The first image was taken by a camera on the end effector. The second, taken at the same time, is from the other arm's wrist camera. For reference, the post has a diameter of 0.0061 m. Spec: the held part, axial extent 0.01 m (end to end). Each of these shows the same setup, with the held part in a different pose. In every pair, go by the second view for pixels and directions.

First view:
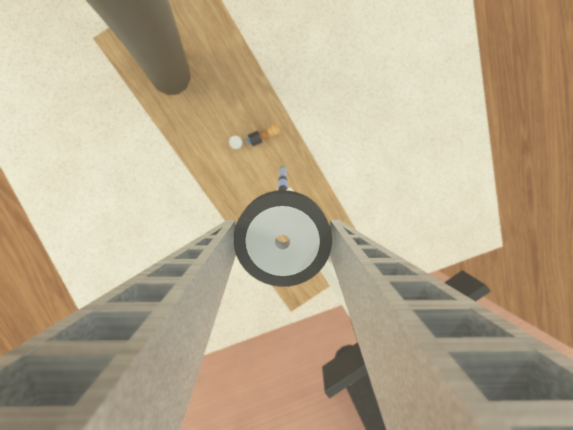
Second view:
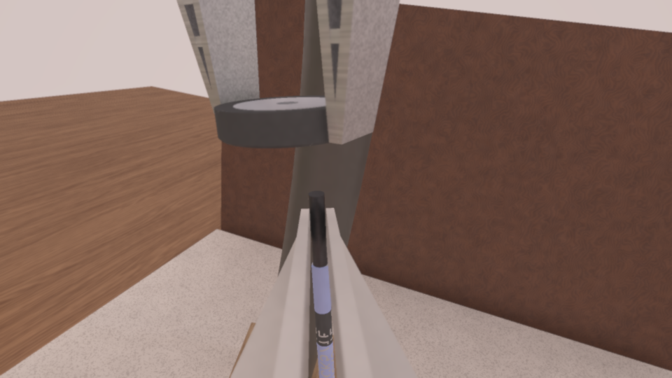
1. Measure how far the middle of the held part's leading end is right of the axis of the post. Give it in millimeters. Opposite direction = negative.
-7.8
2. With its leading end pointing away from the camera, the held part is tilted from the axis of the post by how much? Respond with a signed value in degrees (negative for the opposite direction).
-2.6
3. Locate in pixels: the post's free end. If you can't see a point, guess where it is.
(316, 193)

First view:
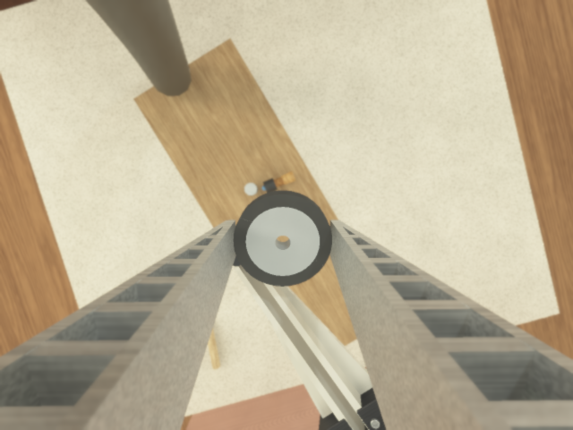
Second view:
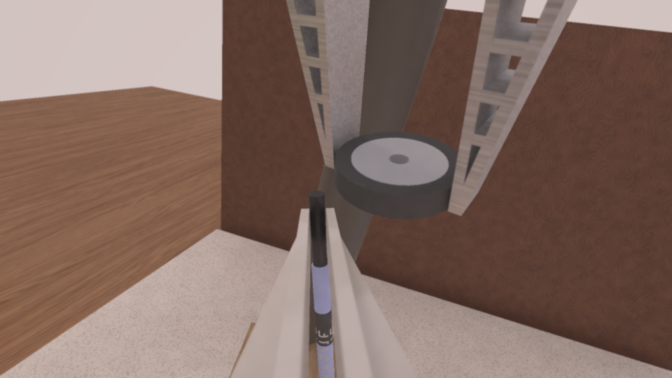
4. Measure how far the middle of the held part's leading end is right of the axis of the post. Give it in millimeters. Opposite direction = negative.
29.8
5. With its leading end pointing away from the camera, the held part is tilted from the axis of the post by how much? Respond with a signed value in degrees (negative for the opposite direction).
11.6
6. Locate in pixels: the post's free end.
(316, 193)

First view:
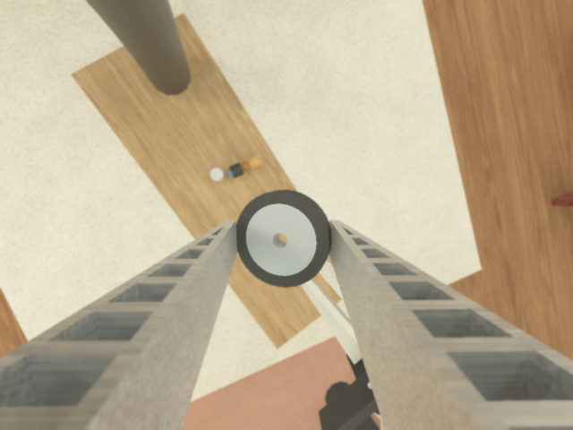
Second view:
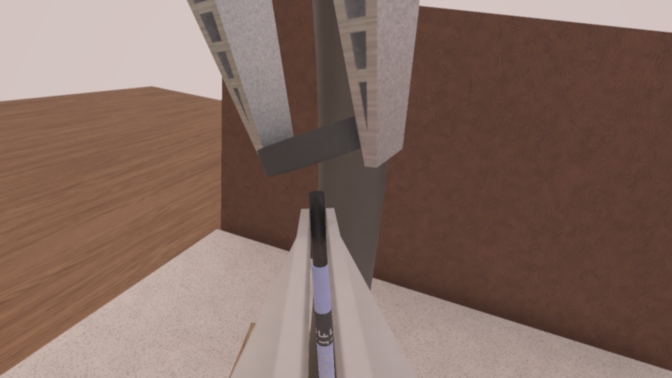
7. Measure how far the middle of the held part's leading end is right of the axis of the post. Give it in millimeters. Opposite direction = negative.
4.8
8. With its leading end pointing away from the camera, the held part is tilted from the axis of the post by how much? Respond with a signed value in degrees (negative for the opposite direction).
-14.7
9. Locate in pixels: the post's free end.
(316, 193)

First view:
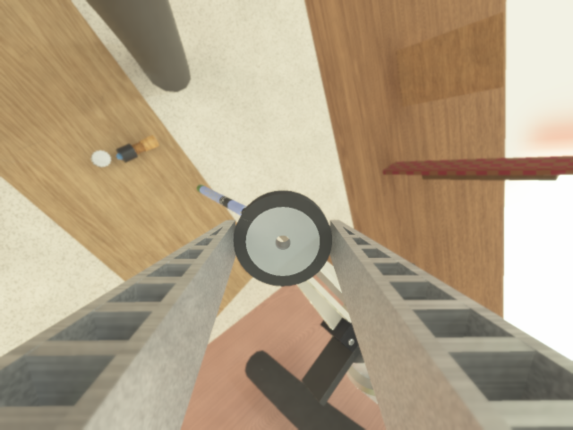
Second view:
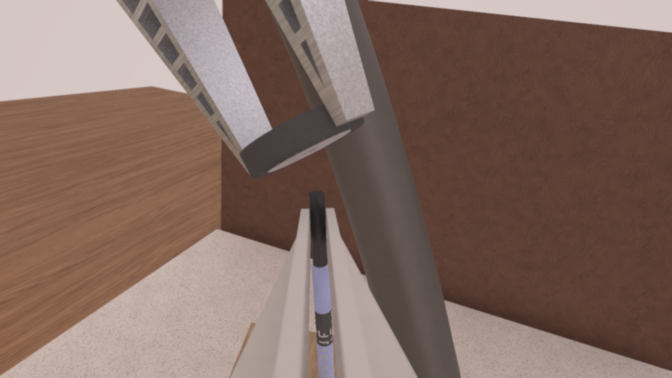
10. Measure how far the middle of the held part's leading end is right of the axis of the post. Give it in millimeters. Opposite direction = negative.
-1.5
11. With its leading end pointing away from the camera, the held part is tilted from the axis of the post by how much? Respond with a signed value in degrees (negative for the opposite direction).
-20.1
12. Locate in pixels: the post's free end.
(316, 193)
